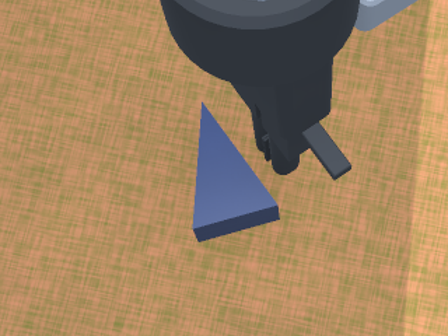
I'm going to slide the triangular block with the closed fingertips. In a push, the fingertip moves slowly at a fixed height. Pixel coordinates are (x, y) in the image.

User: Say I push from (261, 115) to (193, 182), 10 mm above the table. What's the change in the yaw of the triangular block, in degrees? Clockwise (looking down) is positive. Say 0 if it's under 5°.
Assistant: -51
